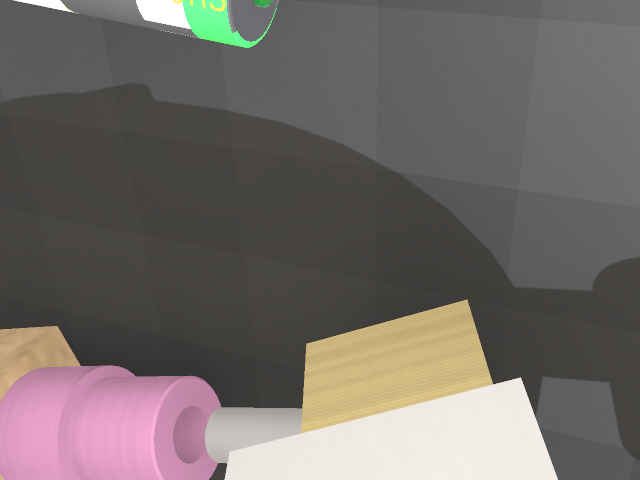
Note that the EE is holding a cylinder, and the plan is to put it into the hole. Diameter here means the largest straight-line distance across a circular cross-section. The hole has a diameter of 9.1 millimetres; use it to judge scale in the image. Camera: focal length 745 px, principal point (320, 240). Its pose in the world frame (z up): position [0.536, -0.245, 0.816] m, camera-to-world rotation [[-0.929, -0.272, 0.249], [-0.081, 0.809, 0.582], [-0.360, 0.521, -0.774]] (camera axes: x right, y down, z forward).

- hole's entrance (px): (191, 434)
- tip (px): (219, 434)
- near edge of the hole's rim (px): (173, 433)
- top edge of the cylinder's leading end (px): (220, 410)
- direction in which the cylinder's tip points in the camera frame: [-0.88, 0.10, 0.47]
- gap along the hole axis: 5.6 mm
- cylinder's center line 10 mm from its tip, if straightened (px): (272, 436)
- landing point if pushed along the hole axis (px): (191, 433)

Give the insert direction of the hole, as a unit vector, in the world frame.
[0.90, 0.43, 0.00]

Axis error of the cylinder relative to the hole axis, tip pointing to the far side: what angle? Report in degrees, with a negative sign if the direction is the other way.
0

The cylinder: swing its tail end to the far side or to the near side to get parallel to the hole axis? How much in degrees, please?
0 deg

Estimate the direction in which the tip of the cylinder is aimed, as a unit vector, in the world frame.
[0.91, 0.42, 0.00]

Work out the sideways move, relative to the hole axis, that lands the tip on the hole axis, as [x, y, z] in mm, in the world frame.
[-0.1, 0.1, 0.0]
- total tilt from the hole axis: 0 deg
